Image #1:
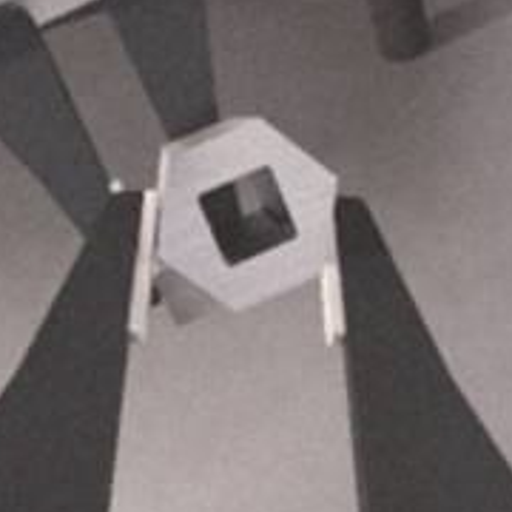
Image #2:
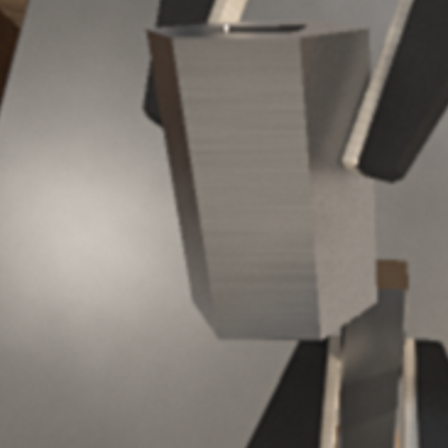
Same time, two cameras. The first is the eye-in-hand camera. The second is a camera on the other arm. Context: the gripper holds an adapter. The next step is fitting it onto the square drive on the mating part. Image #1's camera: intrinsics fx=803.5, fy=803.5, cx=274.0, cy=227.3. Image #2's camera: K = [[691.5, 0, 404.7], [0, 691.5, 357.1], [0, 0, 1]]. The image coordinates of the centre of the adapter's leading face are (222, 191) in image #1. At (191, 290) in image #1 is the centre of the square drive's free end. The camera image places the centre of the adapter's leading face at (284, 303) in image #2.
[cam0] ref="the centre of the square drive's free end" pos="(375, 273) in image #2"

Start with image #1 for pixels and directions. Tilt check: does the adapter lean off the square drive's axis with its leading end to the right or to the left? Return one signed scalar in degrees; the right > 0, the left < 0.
-5
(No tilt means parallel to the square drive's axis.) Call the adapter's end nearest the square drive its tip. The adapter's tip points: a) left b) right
a
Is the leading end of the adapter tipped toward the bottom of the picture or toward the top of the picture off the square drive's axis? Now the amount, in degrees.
Up, 2°
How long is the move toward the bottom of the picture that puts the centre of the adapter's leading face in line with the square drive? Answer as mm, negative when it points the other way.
21
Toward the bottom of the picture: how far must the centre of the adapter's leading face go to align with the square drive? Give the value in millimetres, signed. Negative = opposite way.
21
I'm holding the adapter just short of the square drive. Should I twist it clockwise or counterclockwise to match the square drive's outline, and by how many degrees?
Counterclockwise, 3 degrees.
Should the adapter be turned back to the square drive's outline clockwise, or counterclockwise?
counterclockwise
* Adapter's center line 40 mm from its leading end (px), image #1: (246, 214)
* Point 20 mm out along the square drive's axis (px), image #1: (187, 309)
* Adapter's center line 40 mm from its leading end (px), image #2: (259, 49)
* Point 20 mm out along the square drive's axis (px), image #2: (380, 171)
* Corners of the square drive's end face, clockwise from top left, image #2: (344, 257), (407, 260), (409, 290), (341, 286)
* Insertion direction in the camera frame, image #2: [-0.07, 0.83, 0.55]
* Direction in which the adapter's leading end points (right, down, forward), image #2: [0.00, 0.87, 0.49]
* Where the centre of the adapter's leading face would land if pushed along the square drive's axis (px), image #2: (284, 311)
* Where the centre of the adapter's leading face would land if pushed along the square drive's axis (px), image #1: (222, 191)
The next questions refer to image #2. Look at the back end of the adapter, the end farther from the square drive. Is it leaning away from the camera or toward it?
Away
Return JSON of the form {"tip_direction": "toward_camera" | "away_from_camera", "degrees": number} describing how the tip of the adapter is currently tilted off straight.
{"tip_direction": "toward_camera", "degrees": 4}
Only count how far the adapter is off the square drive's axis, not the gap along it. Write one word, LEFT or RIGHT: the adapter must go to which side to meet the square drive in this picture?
RIGHT
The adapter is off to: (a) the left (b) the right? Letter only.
a
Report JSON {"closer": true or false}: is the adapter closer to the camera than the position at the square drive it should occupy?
{"closer": true}
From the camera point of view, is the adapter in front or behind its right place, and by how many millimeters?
In front, 16 mm
